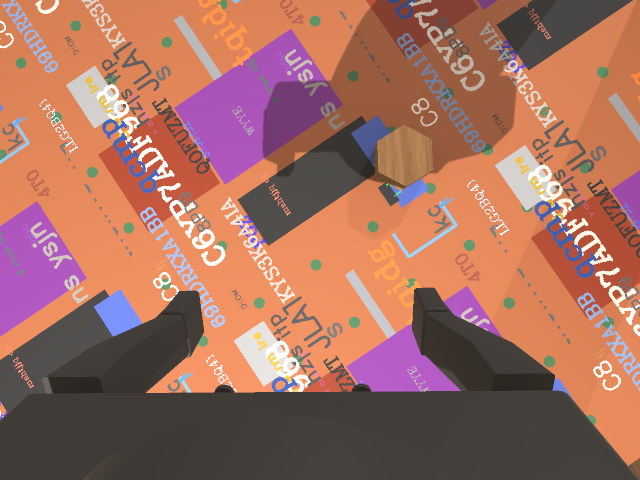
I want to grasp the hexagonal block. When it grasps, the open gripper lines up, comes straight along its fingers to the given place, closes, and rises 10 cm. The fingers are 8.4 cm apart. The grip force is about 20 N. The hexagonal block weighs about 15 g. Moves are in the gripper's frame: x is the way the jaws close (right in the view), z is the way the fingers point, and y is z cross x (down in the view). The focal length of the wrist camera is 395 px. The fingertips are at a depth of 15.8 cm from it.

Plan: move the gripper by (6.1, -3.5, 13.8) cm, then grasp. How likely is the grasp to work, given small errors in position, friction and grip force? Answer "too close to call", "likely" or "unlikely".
too close to call

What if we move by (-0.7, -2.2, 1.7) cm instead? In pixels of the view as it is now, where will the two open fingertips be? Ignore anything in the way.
(192, 247) and (391, 244)

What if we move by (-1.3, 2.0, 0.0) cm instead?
(177, 355) and (379, 353)
